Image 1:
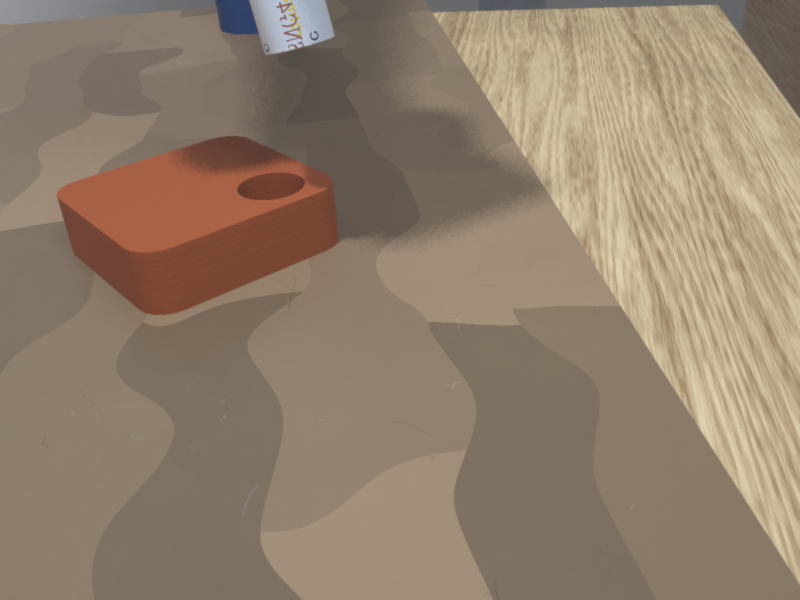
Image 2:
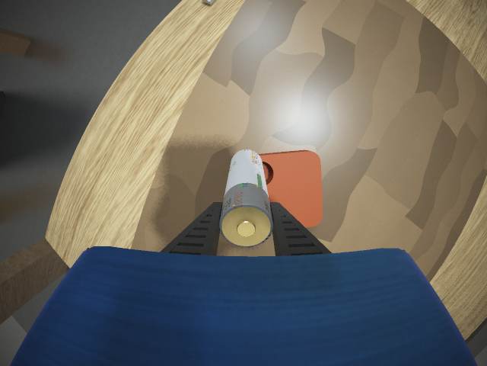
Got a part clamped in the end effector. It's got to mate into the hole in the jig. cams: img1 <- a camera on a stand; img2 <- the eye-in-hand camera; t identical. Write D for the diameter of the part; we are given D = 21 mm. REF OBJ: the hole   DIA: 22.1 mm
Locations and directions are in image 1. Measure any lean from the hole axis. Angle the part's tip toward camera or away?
away
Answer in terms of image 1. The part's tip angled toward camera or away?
toward
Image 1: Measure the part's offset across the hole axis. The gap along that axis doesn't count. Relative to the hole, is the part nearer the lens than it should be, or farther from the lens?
Nearer
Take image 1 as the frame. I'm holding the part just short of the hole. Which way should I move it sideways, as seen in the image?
Left.
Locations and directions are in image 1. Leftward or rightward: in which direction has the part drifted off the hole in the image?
Rightward
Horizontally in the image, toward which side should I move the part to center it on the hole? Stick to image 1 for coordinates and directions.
The left.
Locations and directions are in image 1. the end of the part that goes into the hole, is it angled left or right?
right
